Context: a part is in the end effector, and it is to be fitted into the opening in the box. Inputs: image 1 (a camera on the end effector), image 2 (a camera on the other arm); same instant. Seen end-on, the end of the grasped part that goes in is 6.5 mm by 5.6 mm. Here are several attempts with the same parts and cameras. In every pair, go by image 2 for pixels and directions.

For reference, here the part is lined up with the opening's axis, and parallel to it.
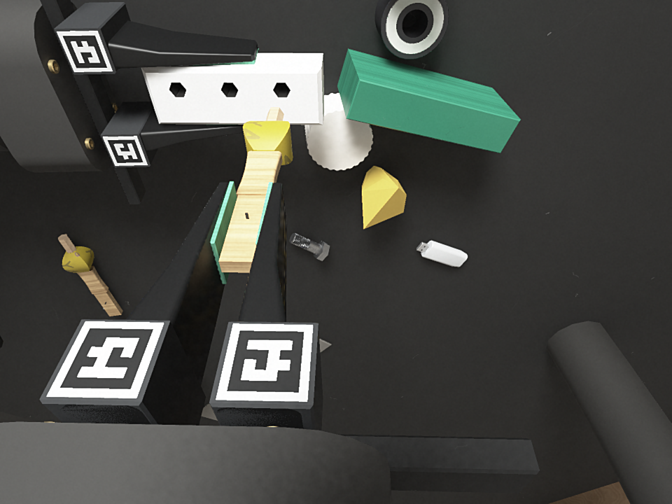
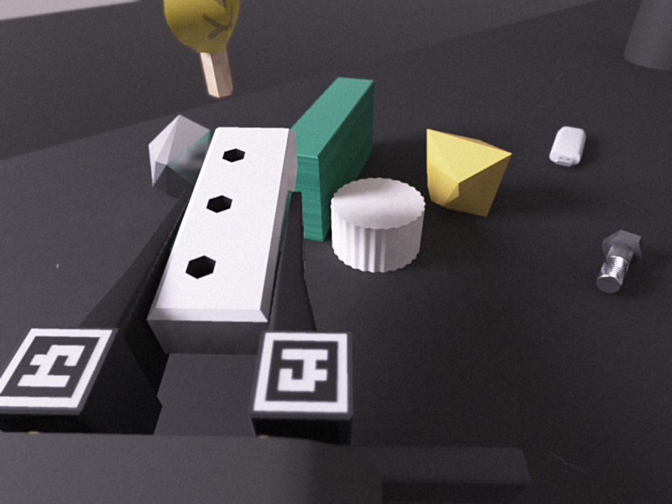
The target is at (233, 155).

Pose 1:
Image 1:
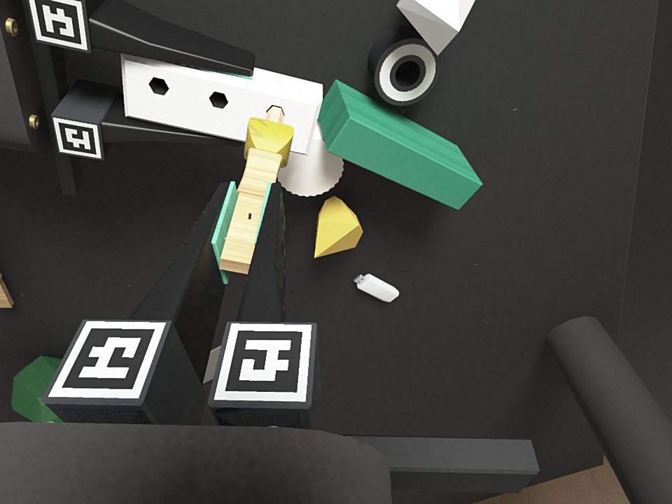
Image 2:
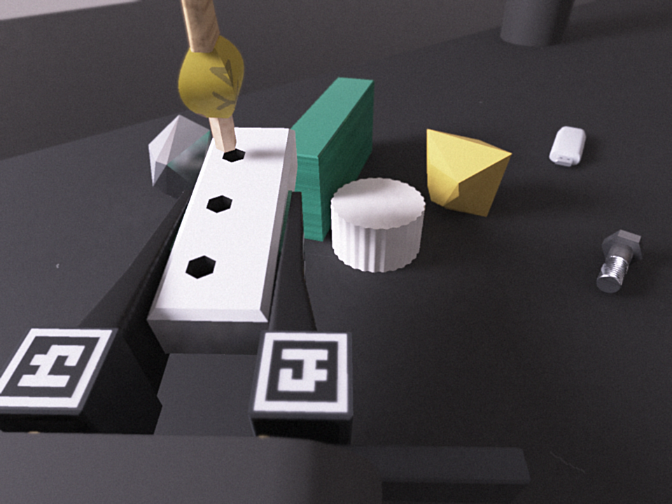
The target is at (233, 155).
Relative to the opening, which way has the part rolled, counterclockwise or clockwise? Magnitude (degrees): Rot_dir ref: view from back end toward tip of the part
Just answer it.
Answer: 0 deg
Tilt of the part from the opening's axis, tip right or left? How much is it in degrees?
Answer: 0 deg
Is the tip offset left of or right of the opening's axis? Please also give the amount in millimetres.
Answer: Left, 1.5 mm
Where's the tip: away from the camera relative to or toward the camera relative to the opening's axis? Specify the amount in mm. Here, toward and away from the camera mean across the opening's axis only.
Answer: Away, 0.6 mm
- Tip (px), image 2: (226, 146)
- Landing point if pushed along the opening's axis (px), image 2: (228, 154)
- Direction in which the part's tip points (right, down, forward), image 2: [-0.03, 0.64, 0.77]

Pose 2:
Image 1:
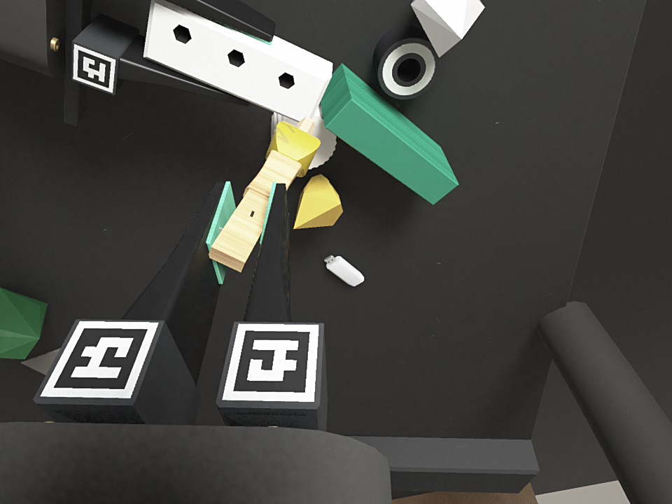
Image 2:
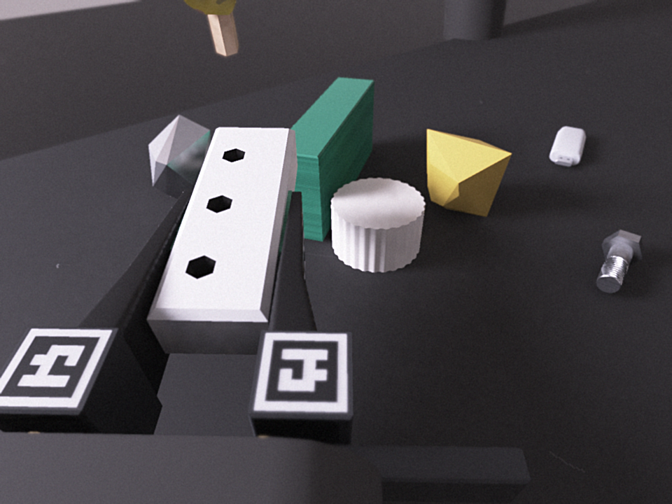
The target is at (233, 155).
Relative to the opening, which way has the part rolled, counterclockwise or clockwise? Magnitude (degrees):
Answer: Counterclockwise, 1 deg
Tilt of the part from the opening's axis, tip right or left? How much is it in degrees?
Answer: Right, 2 deg
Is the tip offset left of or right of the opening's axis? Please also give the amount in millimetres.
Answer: Right, 3.7 mm
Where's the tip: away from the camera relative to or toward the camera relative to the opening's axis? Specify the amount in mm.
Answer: Away, 11.3 mm
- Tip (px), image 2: (228, 49)
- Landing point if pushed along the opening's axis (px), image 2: (242, 133)
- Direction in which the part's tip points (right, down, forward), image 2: [-0.02, 0.52, 0.86]
